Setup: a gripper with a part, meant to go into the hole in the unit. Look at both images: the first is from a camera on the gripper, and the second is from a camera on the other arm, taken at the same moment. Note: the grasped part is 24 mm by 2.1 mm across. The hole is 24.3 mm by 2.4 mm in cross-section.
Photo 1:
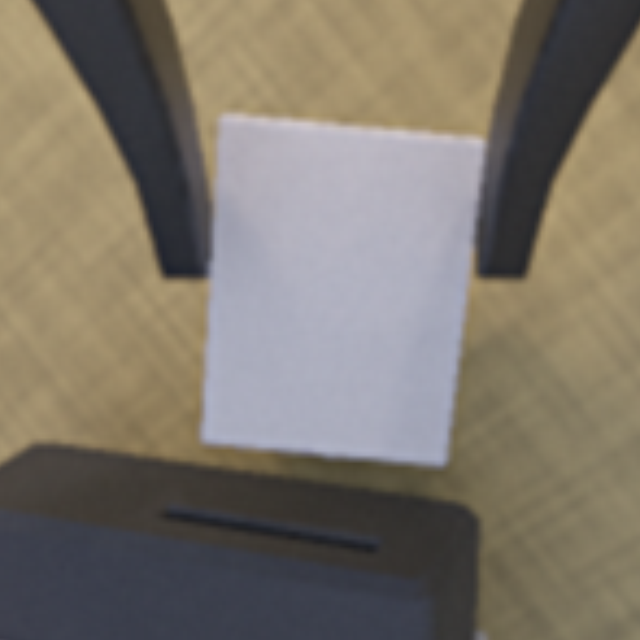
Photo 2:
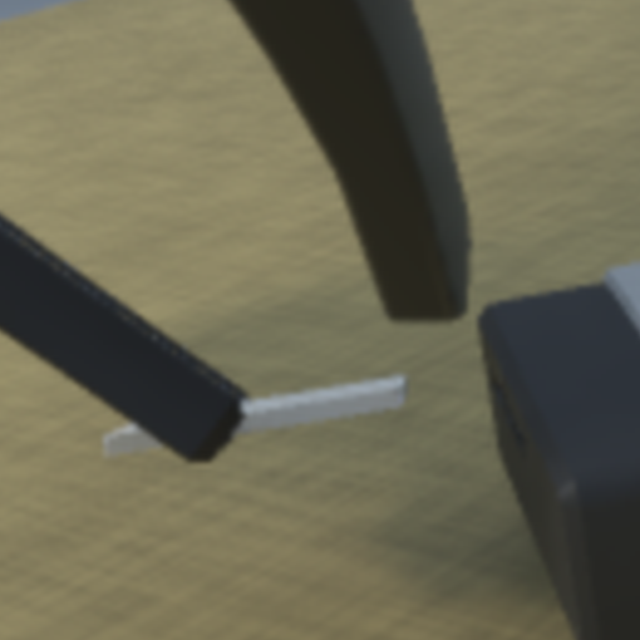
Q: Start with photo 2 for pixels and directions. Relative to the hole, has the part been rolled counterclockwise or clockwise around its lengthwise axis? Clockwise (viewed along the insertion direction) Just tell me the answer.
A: counterclockwise
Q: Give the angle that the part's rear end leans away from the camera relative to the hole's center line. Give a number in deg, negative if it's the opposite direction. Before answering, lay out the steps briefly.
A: If it were straight, the part would be seen about 88° from end-on
It's seen about 93° from end-on
Its rear end leans 93 - 88 = 5° away from the camera, so its leading end points toward the camera
=> 5
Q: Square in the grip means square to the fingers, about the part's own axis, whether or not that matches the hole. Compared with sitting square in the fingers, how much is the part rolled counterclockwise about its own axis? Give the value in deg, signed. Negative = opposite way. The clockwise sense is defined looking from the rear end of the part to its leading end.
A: -2
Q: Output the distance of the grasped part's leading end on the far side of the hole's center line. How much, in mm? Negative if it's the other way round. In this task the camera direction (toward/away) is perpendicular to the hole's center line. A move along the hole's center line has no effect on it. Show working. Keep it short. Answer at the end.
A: Photo 2: leading end at [404, 390], hole at [507, 412]
Photo 1: leading end at [323, 450], hole at [266, 527]
Let g be the gap along the axis, d the offset away from photo 2's camera, and s the offset downward in photo 2
s ≈ -4.8 mm
In photo 2 it looks 11.2 mm out along the axis: 1.0 g + 0.09 d = 11.2
In photo 1 it looks 5.8 mm across the axis (right is positive): 1.0 d + 0.04 s = 5.8
Solving: g = 10.7 mm, d = 6.0 mm
=> 6.0
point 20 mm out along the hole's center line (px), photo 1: [262, 346]
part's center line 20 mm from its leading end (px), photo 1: [341, 255]
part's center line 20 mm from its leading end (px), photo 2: [230, 418]
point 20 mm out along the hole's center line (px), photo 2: [332, 447]
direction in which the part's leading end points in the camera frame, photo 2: [0.98, -0.17, 0.12]
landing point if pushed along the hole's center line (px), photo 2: [494, 372]
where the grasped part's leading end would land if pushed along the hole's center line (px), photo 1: [324, 547]
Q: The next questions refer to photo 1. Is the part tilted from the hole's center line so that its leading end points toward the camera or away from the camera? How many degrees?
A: 2 degrees away
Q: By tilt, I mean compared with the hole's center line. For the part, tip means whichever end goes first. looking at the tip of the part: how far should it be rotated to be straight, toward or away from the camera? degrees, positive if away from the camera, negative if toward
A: -2°
